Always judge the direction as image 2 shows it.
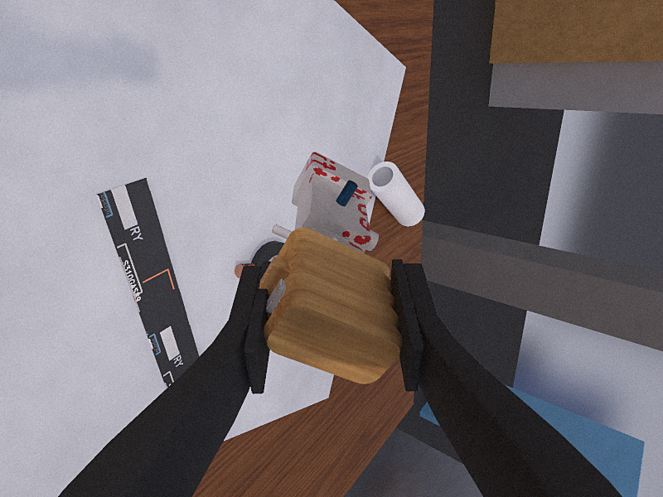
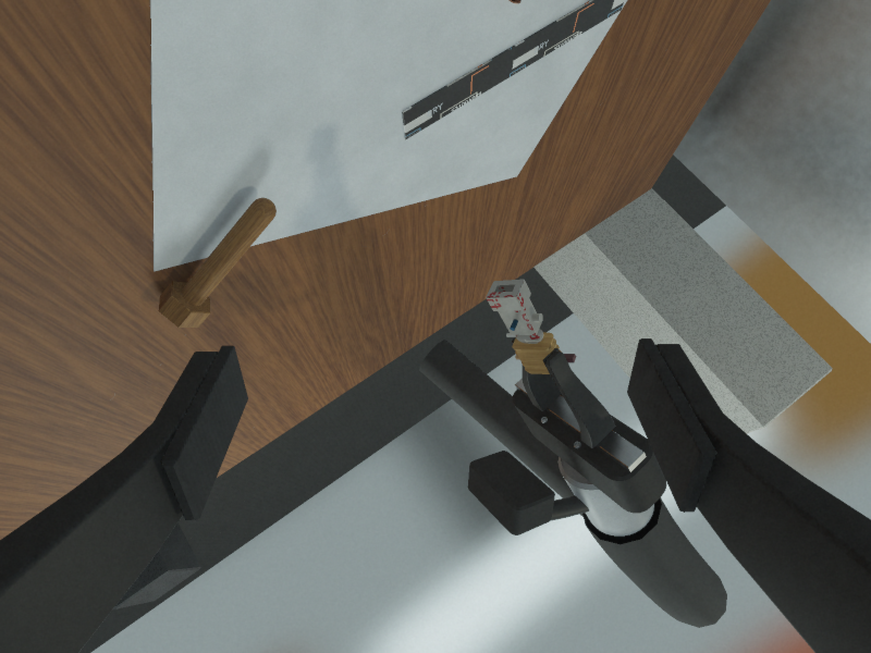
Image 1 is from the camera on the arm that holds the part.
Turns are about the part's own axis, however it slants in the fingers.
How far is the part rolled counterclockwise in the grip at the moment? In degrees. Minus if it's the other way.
30
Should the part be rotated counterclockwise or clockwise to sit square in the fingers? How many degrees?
Clockwise, 30°
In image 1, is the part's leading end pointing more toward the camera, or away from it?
Away
